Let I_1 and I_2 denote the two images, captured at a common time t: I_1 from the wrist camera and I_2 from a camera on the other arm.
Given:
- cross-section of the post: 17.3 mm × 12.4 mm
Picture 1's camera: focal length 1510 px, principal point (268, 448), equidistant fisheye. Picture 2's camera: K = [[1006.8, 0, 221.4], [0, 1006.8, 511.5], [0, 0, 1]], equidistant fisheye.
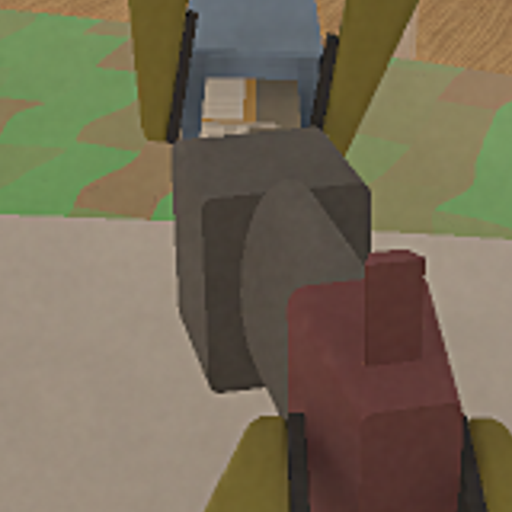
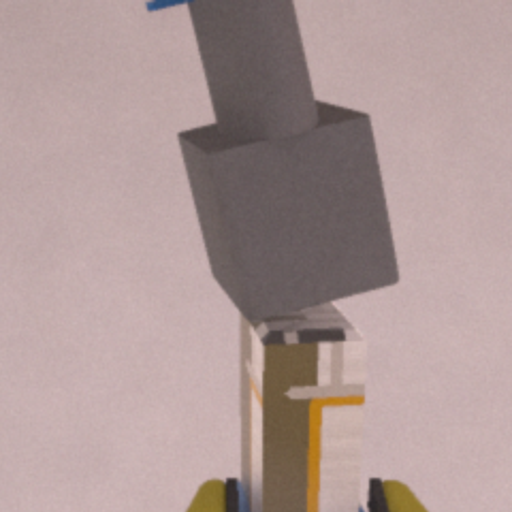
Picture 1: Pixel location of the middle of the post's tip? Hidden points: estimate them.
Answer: (249, 210)

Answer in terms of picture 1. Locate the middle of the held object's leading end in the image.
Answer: (249, 223)

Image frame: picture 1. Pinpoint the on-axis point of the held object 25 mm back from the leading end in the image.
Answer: (300, 311)

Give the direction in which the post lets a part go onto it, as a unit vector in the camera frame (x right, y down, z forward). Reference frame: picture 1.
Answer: [-0.01, -0.52, 0.86]

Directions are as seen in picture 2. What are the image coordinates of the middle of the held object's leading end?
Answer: (300, 278)

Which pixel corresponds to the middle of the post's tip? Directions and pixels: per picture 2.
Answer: (300, 313)

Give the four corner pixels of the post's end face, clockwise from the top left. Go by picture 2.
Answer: (249, 299), (326, 296), (356, 329), (270, 333)

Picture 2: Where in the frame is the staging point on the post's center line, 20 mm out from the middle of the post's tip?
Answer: (301, 153)

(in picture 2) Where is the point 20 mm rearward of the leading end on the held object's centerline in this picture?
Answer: (265, 119)

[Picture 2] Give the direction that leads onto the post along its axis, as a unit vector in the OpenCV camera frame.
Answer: [0.01, 0.89, 0.46]

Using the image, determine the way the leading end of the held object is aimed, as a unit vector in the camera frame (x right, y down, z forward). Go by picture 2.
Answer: [0.23, 0.85, 0.48]

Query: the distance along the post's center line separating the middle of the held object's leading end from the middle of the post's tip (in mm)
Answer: 4.5

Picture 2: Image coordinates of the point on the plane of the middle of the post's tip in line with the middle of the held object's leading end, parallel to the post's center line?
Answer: (299, 313)

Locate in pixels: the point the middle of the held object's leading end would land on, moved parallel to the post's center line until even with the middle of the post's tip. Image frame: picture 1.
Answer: (249, 209)

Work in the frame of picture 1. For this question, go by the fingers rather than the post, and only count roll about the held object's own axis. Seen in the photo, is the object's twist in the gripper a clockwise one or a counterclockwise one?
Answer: It's a counterclockwise twist.

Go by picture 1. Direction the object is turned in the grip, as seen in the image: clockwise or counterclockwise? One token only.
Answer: counterclockwise

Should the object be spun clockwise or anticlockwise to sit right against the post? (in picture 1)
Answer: clockwise

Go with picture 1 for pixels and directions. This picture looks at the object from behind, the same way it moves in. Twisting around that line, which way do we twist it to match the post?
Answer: Clockwise.
